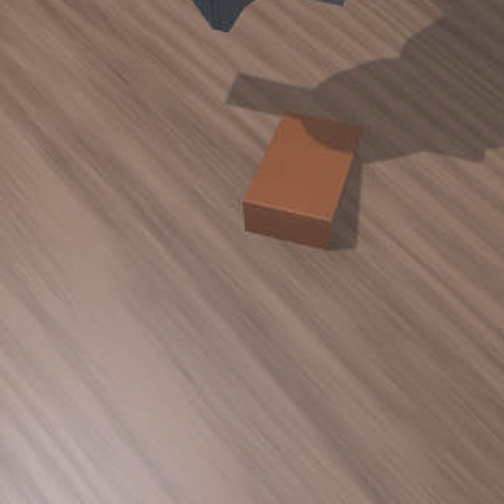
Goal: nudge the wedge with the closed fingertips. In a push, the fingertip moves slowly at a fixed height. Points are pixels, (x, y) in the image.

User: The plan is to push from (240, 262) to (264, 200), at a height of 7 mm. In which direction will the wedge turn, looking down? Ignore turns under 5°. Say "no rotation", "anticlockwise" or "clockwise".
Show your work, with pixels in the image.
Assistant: In the image, it goes mostly up.
The center of mass is at (300, 185).
The push's line passes left of the center of mass.
Pushing up, left of the center of mass, turns it clockwise.
Answer: clockwise
